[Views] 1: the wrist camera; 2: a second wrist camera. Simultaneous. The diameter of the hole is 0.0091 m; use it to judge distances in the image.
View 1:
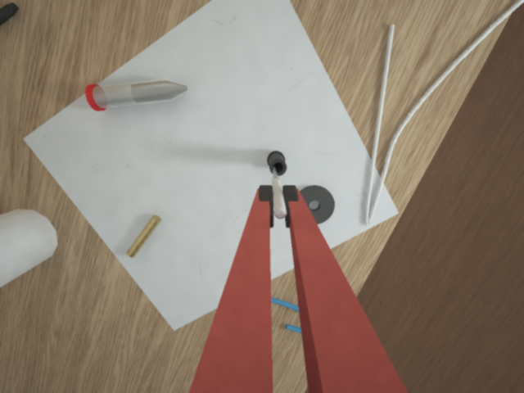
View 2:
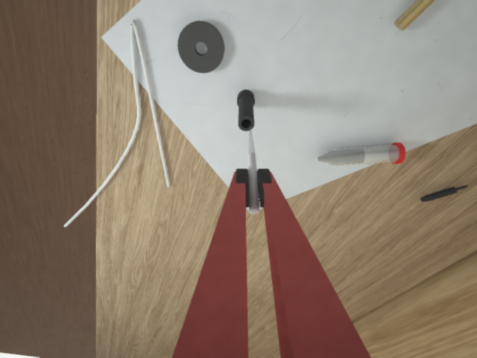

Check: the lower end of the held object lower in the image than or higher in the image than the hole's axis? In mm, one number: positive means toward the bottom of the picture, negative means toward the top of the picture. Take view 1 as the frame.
-0.5
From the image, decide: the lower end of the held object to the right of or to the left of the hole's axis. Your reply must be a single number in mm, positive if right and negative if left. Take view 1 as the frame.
-3.5
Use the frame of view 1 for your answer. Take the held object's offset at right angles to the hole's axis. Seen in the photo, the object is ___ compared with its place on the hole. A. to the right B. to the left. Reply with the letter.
B
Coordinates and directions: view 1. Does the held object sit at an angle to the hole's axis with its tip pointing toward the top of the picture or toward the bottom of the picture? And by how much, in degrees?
3° up
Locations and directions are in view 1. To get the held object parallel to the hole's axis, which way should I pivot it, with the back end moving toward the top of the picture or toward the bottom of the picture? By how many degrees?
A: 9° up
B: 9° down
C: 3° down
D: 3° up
D
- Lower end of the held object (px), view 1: (274, 167)
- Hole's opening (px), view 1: (278, 167)
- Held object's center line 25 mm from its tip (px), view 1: (275, 174)
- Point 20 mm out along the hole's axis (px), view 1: (279, 171)
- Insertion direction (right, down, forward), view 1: [0.03, -0.24, 0.97]
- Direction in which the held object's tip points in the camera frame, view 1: [0.03, -0.29, 0.96]
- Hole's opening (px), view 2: (246, 123)
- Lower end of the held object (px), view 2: (250, 126)
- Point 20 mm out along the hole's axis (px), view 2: (246, 135)
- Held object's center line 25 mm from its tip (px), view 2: (250, 140)
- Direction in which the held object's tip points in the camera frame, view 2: [0.03, -0.58, 0.81]
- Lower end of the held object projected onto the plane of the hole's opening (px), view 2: (250, 124)
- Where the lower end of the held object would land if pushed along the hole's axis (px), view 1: (274, 166)
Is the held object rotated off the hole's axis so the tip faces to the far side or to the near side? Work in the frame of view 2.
Far side
